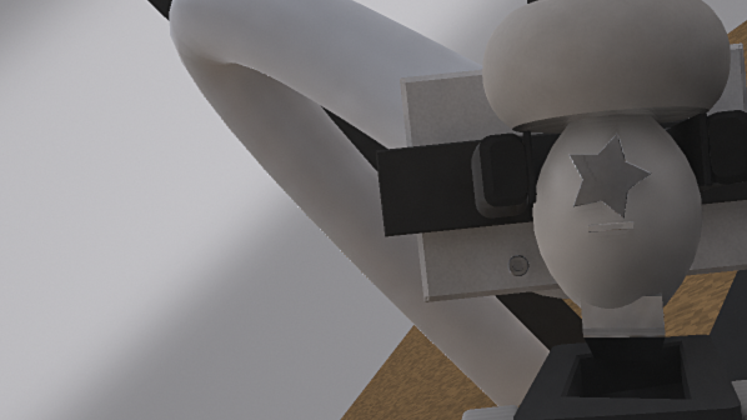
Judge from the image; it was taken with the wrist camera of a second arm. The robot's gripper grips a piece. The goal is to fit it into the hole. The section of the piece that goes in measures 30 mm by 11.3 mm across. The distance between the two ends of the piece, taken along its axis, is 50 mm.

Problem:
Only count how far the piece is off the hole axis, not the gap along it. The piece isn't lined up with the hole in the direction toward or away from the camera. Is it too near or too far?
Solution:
Too far
